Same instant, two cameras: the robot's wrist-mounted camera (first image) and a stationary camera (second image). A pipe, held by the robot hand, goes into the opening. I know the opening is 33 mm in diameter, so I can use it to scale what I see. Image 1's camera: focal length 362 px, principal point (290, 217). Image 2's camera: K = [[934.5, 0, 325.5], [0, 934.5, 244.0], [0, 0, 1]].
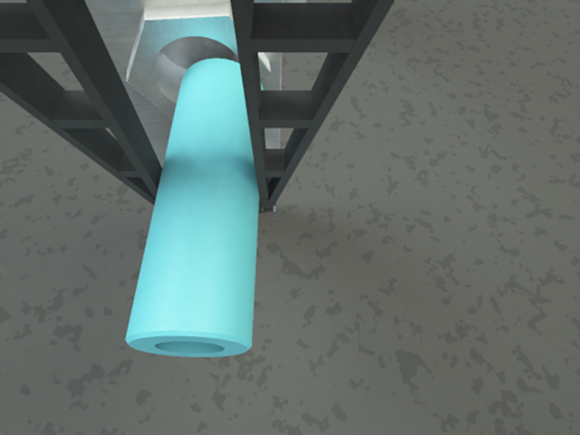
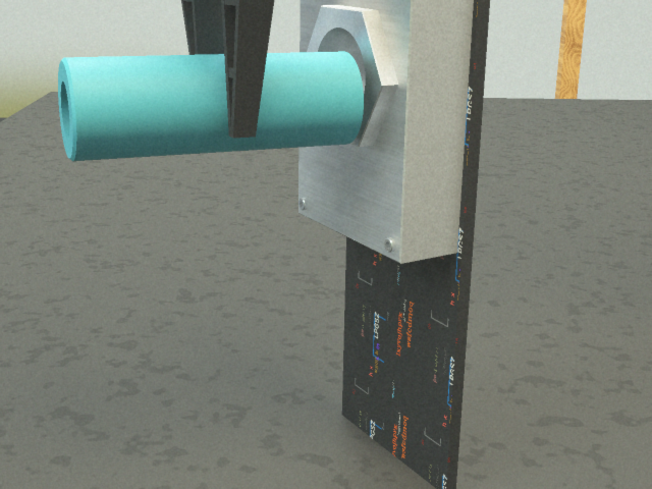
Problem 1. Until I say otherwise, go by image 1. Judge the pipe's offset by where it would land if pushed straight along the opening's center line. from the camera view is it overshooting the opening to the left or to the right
to the right

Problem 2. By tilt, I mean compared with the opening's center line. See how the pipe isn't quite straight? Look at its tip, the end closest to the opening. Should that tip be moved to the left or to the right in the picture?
Left

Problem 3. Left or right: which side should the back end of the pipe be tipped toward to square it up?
Right

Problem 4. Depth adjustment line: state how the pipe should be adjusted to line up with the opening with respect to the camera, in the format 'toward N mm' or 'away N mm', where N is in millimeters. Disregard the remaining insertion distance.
toward 6.1 mm
